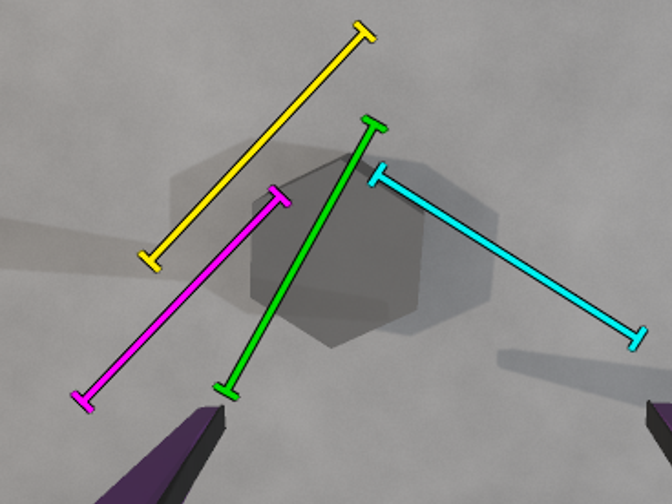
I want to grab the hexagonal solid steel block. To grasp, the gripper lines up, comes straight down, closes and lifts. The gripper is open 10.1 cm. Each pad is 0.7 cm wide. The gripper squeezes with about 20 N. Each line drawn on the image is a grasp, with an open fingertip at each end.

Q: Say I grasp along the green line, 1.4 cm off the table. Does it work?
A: Yes.
